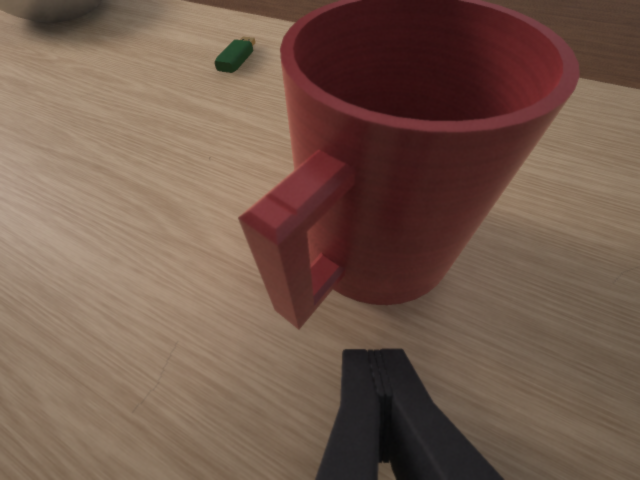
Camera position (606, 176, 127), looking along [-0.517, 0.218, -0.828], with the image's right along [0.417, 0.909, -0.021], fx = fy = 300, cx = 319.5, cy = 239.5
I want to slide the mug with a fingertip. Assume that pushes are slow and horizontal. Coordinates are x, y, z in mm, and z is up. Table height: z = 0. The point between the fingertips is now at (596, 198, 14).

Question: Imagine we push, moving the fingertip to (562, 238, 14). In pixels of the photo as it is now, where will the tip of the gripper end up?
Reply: (413, 260)

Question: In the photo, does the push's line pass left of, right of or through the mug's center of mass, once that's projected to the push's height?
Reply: Right of it

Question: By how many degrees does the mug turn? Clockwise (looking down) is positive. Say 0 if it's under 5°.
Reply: -18
